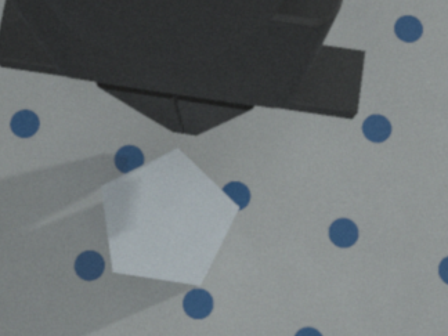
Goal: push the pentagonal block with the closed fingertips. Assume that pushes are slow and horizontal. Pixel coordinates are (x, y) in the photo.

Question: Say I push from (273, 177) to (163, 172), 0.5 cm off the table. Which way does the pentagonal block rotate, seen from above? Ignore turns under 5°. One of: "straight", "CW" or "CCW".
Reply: CCW
